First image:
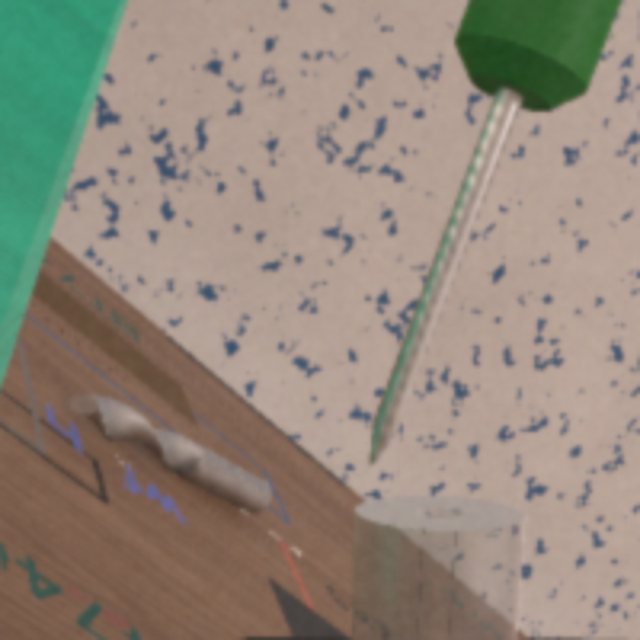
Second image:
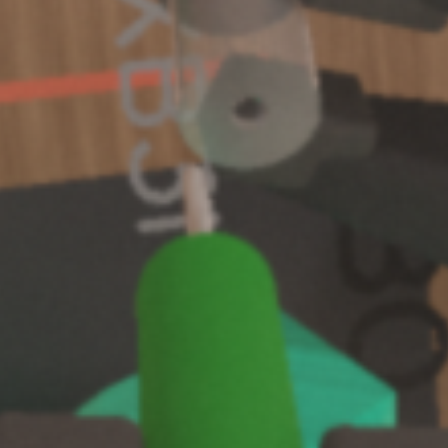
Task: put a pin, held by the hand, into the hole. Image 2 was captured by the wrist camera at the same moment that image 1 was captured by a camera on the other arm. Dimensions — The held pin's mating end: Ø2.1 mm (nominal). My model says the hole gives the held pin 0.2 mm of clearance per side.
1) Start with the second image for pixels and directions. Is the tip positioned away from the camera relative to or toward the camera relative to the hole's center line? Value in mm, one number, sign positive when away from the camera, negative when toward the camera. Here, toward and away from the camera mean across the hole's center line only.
3.1

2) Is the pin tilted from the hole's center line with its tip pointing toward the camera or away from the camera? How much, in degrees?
Away, 21 degrees

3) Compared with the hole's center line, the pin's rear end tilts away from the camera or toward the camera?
Toward

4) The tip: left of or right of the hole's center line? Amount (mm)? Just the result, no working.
Left, 5.4 mm

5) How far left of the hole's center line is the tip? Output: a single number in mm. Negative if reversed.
5.4

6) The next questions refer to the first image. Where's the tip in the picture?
(371,465)

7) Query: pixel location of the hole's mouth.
(440,512)

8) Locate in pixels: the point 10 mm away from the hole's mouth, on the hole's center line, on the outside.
(447,377)

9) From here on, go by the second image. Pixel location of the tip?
(193,166)

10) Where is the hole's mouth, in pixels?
(248,112)

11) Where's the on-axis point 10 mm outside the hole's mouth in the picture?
(257,185)

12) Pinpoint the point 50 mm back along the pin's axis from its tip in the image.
(216,408)

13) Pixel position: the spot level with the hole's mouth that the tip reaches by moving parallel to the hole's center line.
(191,146)

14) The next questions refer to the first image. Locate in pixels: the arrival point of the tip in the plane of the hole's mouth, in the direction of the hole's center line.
(369,501)

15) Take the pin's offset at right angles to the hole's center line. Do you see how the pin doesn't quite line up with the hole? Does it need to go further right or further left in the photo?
It needs to go further right.

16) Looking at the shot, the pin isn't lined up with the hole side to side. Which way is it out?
Left
